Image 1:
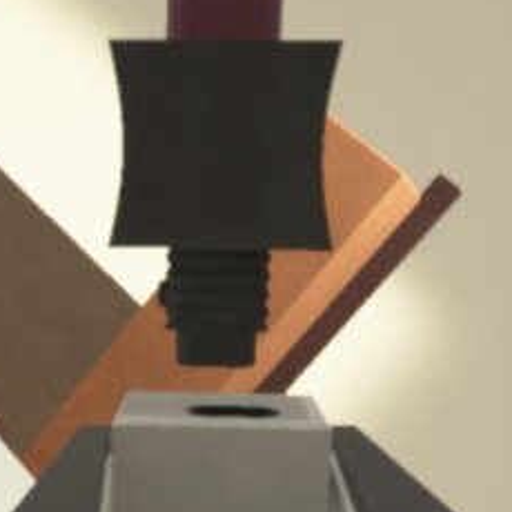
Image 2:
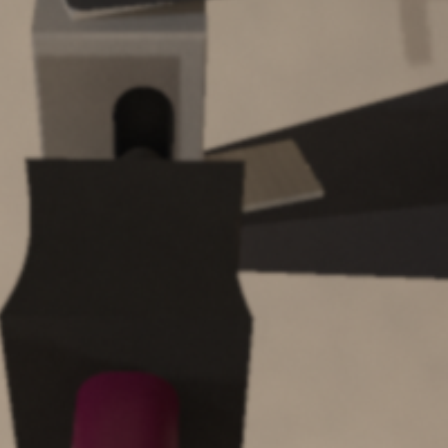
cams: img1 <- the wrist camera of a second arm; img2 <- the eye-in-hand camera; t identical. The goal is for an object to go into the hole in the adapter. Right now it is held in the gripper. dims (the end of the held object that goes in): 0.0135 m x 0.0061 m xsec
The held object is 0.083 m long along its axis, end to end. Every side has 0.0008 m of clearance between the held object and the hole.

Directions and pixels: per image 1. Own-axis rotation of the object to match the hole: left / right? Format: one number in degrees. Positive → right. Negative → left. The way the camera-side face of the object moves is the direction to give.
0
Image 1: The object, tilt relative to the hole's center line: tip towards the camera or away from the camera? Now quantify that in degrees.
towards, 1 degree
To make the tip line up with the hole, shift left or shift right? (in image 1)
right
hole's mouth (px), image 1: (232, 411)
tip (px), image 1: (215, 364)
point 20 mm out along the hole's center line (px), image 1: (236, 294)
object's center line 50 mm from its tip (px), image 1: (223, 54)
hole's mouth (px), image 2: (143, 137)
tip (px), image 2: (141, 187)
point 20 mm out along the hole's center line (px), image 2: (142, 218)
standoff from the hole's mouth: 7.9 mm
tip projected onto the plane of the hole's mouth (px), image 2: (142, 156)
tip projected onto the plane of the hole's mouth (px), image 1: (214, 410)
